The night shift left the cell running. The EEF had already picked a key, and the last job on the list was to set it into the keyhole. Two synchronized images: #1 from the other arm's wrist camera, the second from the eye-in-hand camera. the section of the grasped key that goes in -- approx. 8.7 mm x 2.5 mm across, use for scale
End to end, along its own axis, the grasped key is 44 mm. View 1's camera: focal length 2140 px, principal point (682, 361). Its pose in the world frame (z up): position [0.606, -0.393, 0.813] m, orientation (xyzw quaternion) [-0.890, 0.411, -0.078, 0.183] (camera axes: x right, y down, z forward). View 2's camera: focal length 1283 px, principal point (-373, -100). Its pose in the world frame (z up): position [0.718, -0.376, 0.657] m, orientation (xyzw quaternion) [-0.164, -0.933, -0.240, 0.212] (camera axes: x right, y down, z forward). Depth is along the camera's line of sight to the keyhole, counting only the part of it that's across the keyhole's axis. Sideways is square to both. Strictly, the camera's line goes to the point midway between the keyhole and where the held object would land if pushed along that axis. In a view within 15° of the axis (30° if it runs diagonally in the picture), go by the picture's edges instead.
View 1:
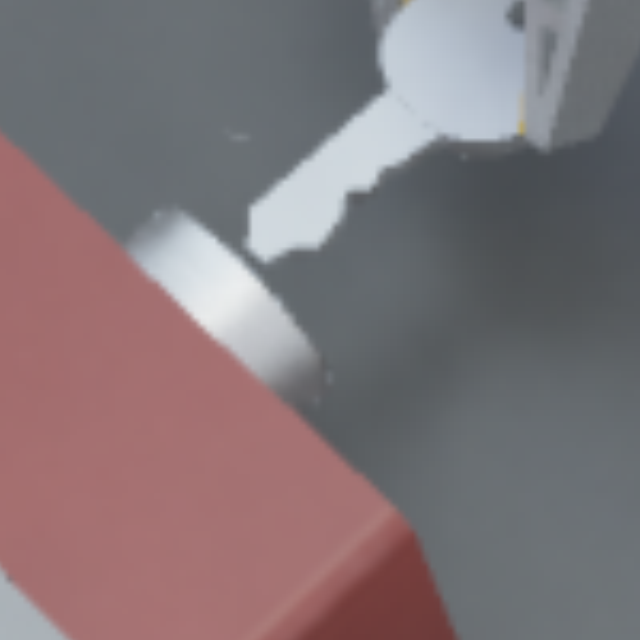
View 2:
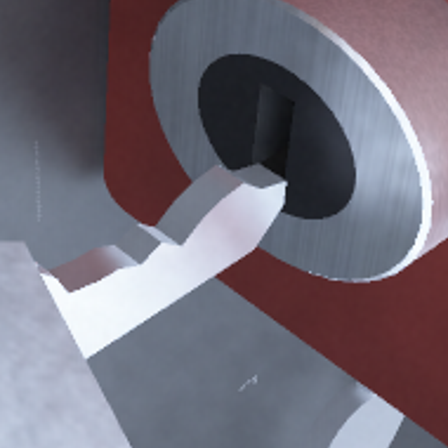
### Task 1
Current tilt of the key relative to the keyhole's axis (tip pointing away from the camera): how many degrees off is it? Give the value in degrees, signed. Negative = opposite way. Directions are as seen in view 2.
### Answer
0

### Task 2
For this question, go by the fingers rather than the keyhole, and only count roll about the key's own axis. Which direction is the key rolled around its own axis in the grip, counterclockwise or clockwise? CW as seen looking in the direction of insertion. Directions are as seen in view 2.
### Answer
Counterclockwise

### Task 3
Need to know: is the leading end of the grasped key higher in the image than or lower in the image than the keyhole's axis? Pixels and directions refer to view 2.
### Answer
Lower

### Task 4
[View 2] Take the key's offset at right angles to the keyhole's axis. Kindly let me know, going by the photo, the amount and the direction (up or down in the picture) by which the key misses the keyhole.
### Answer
Down, 3.0 mm

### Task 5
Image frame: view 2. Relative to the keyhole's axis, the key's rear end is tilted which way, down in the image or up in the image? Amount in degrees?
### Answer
0 degrees
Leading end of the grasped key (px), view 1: (258, 258)
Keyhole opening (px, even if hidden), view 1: (250, 297)
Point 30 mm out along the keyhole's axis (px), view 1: (453, 118)
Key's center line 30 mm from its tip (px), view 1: (461, 80)
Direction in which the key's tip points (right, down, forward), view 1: [-0.69, 0.67, -0.27]
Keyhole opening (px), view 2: (272, 136)
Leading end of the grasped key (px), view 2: (270, 184)
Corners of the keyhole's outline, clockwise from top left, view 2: (261, 82), (295, 101), (283, 188), (251, 168)
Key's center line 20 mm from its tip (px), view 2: (85, 301)
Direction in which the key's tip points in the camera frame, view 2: [0.87, -0.36, 0.34]
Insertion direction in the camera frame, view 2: [0.87, -0.36, 0.34]
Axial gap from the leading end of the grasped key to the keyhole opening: 3.2 mm
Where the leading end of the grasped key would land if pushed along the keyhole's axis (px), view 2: (298, 167)
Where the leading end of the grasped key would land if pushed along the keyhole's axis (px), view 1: (236, 278)
